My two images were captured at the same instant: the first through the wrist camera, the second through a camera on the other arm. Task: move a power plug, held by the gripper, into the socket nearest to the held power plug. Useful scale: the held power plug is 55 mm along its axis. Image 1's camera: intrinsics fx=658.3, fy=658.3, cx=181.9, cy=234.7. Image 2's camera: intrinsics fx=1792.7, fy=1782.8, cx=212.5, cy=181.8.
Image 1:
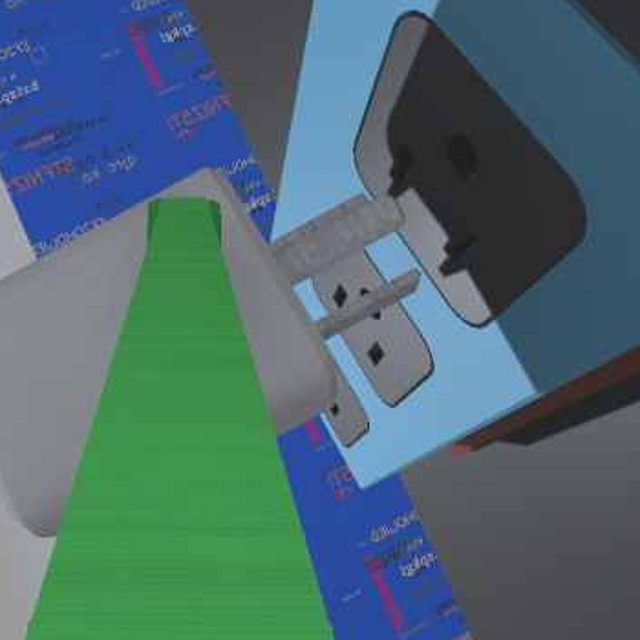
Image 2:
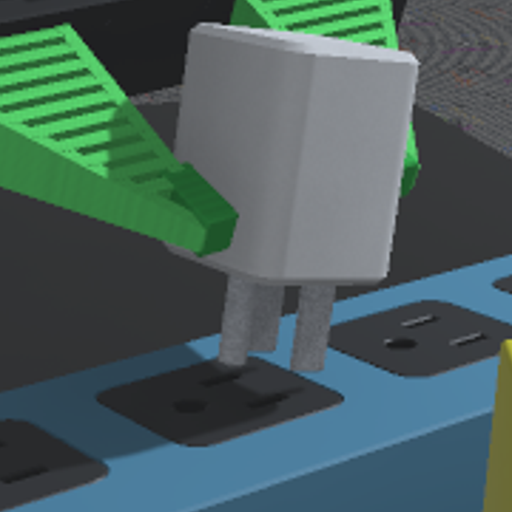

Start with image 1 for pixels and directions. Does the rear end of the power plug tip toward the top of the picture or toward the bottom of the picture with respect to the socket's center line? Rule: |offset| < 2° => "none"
down
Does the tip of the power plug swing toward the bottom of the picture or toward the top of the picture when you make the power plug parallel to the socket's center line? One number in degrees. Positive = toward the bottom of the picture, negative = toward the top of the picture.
4
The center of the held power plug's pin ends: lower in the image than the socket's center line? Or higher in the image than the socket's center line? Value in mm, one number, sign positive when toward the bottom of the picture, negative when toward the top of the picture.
2.4
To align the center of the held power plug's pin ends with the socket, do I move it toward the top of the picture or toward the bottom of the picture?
up
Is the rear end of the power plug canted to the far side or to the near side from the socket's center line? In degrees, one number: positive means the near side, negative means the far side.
-11
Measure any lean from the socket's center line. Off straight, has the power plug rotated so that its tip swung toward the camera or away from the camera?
Toward the camera
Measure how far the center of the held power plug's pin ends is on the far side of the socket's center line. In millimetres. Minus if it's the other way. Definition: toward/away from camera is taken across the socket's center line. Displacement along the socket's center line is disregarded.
7.9
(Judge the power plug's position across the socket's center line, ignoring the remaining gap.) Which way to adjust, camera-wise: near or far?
Near.
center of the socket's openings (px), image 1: (442, 182)
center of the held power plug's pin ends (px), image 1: (393, 226)
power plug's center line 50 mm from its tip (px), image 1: (58, 408)
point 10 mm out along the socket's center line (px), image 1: (370, 214)
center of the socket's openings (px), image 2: (218, 397)
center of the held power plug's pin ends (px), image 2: (258, 362)
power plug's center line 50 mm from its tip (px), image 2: (300, 68)
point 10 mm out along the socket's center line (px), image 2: (217, 340)
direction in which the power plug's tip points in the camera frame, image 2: [-0.13, 0.98, 0.13]
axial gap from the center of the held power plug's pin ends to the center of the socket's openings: 4.3 mm
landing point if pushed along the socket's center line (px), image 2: (259, 386)
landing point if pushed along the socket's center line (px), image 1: (421, 213)
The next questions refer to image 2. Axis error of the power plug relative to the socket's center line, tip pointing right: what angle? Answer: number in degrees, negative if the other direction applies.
-9
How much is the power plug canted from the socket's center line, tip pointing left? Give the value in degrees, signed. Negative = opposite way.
9
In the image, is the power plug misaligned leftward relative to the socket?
No
